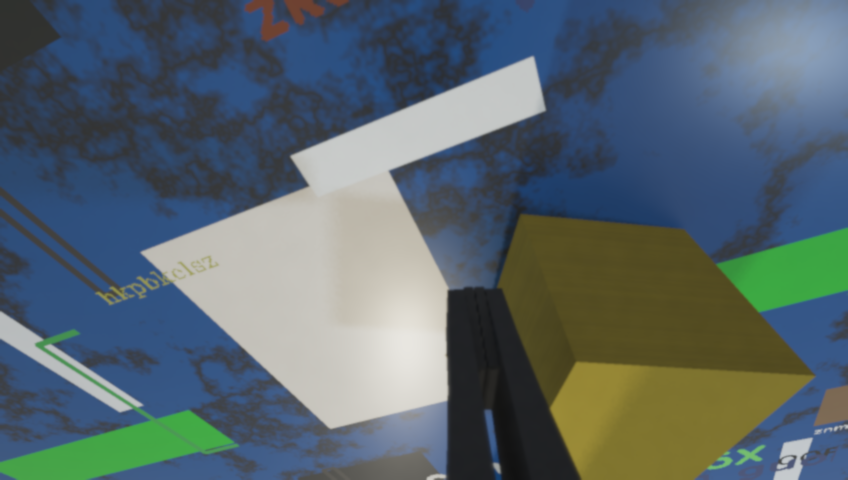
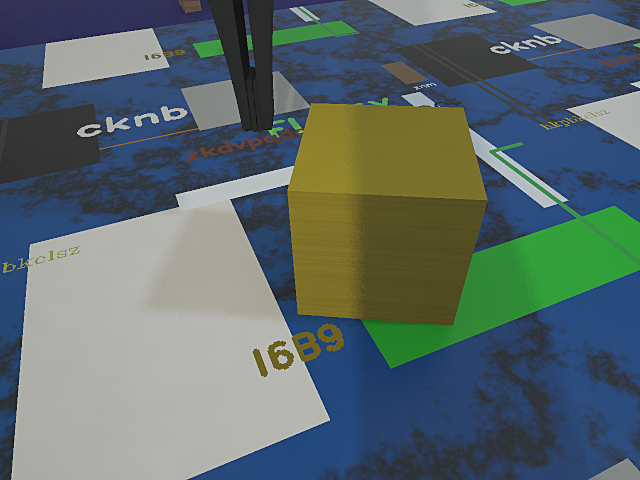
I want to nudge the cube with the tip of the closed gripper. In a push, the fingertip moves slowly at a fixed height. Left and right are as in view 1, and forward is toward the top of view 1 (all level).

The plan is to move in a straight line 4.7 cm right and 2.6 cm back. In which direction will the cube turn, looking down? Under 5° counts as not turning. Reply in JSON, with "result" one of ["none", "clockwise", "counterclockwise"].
{"result": "clockwise"}

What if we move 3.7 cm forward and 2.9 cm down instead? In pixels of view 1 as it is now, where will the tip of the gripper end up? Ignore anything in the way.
[468, 114]

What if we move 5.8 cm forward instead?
[497, 52]

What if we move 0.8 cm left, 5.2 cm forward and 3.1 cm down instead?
[438, 49]
